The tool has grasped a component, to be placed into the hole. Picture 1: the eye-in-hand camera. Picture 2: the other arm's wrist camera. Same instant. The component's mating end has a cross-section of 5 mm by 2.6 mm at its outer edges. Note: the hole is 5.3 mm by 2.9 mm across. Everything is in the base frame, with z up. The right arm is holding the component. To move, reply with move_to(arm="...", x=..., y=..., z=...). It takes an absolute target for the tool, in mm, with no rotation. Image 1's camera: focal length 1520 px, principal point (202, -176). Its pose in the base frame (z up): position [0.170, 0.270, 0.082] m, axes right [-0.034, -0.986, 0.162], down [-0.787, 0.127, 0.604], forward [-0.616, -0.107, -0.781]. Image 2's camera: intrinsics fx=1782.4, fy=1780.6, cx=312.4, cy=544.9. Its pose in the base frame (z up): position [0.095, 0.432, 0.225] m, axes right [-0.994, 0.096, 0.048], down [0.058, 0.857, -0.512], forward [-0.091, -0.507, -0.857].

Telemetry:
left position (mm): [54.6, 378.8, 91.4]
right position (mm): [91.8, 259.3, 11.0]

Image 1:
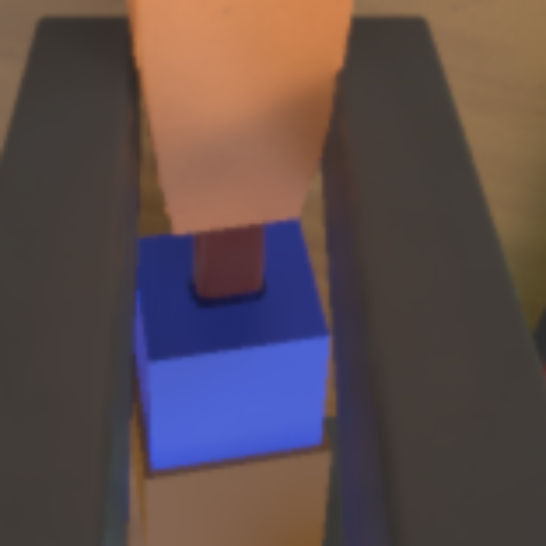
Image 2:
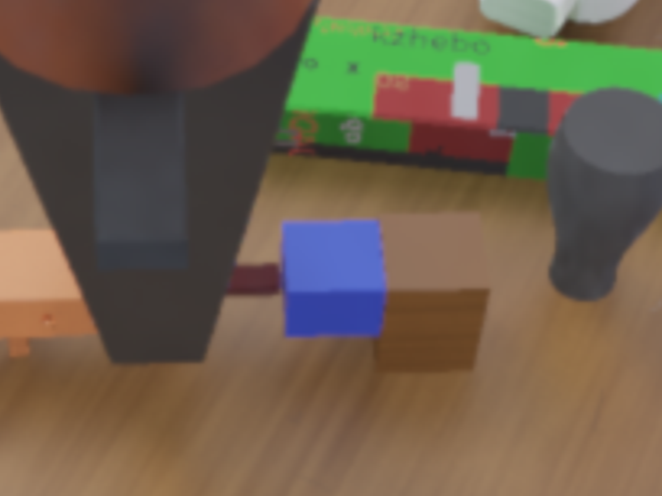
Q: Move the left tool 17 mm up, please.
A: move_to(arm="left", x=54.6, y=378.8, z=108.4)
